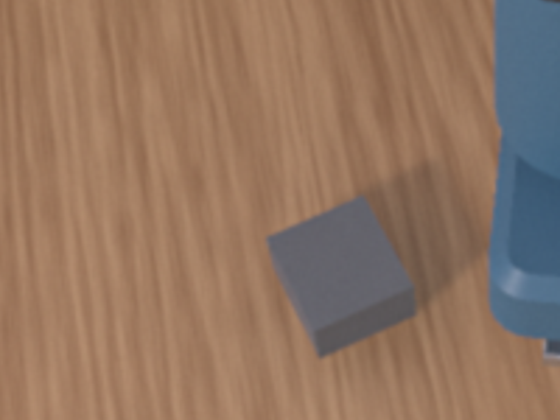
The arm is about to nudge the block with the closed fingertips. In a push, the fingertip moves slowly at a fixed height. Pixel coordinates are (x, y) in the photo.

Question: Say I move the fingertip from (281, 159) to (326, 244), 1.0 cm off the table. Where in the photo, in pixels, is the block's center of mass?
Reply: (341, 276)

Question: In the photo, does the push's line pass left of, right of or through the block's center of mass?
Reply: Through it

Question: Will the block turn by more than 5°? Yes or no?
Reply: No
